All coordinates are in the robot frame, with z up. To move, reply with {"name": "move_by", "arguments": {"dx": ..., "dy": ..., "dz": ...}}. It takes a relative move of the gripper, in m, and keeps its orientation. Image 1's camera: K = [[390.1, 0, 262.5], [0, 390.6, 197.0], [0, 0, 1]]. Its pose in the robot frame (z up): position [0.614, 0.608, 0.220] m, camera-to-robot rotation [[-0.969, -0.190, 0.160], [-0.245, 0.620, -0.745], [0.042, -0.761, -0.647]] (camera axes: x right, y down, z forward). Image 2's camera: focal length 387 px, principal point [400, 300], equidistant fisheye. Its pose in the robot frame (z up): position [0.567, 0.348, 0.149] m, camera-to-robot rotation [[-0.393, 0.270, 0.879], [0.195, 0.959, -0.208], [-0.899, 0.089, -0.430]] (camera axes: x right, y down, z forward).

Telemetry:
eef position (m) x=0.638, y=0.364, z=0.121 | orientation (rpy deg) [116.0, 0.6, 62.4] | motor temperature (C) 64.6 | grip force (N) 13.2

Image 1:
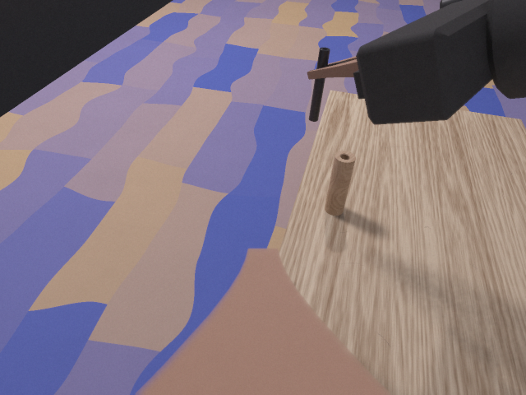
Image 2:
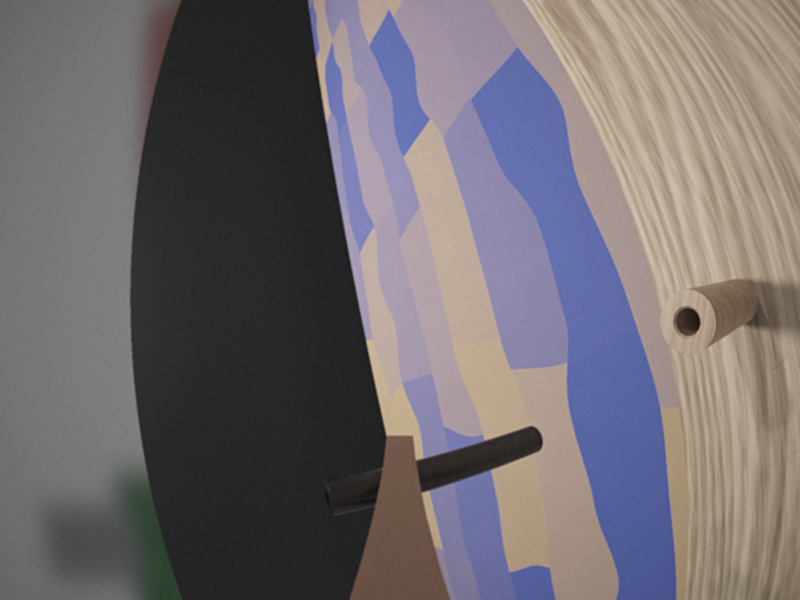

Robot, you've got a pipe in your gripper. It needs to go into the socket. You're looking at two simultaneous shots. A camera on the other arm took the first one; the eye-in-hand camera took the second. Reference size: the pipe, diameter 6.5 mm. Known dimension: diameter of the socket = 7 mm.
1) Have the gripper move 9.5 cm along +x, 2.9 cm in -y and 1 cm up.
{"name": "move_by", "arguments": {"dx": 0.095, "dy": -0.029, "dz": 0.010}}
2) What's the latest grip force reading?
13.2 N
